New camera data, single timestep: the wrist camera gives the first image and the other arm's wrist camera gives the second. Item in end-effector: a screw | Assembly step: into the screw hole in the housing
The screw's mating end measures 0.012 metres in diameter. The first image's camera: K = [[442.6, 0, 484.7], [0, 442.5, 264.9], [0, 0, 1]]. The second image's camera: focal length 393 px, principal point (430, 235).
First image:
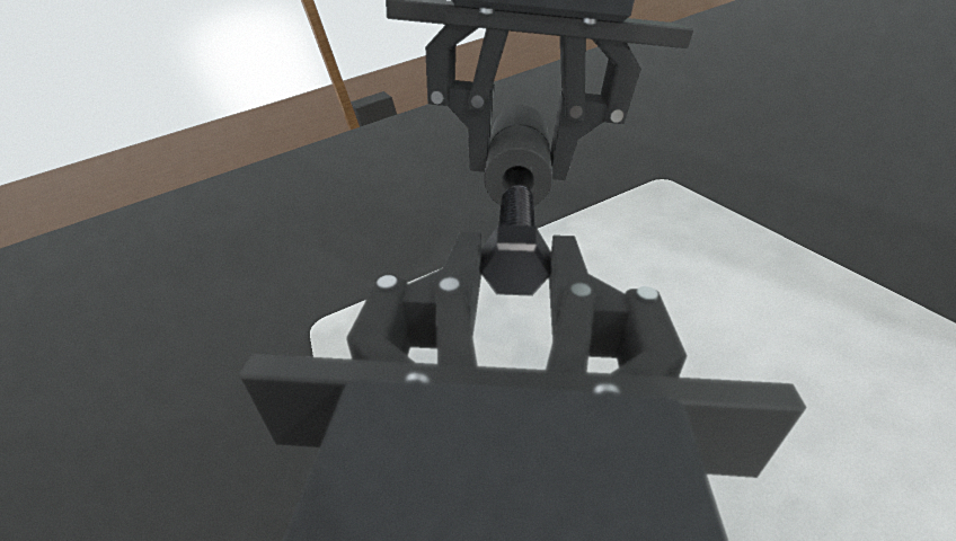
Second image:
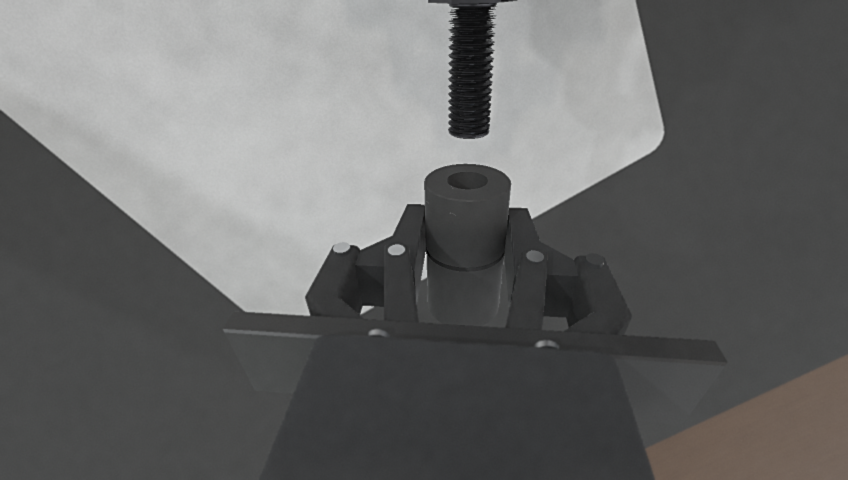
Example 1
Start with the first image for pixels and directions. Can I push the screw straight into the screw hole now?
Yes. It's lined up and straight, so slide it straight in.
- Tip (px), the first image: (517, 199)
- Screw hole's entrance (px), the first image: (518, 180)
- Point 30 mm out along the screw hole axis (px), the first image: (516, 221)
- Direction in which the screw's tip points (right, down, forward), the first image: [0.07, -0.61, 0.79]
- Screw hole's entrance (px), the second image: (467, 180)
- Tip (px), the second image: (468, 132)
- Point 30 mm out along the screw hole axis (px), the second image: (470, 75)
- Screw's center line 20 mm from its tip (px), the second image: (471, 55)
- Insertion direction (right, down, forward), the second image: [0.02, 0.84, 0.54]
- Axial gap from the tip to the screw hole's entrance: 14.7 mm
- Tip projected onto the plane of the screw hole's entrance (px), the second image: (467, 180)
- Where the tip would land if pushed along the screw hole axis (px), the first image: (518, 180)
